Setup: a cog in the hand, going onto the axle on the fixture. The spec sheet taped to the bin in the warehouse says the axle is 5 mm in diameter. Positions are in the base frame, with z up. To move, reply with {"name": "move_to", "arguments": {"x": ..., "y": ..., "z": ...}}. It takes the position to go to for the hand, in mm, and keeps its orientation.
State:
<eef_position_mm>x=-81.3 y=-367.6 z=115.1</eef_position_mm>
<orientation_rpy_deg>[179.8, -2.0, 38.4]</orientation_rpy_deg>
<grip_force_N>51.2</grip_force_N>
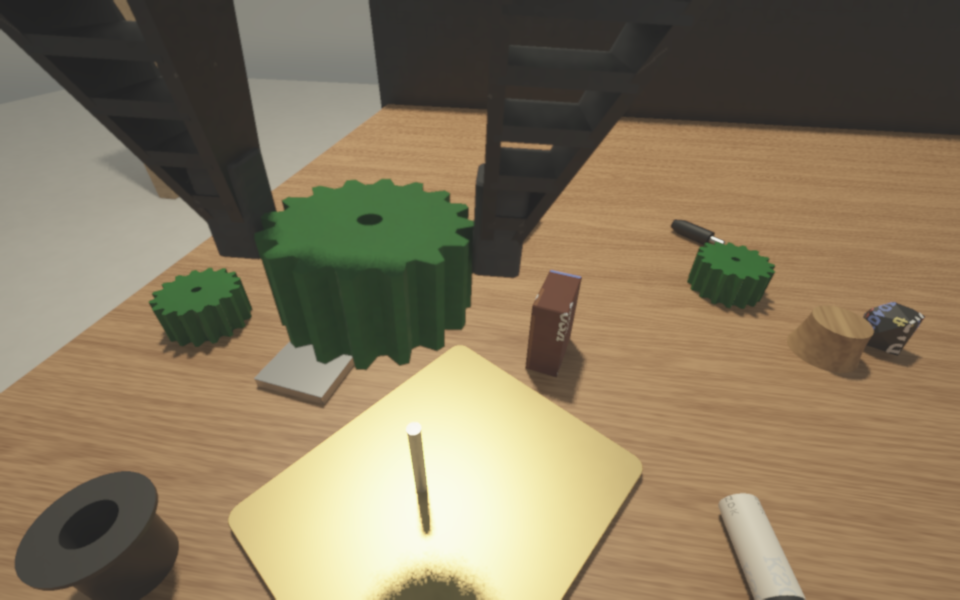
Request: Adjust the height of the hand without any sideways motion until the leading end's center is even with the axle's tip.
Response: {"name": "move_to", "arguments": {"x": -81.3, "y": -367.6, "z": 56.5}}
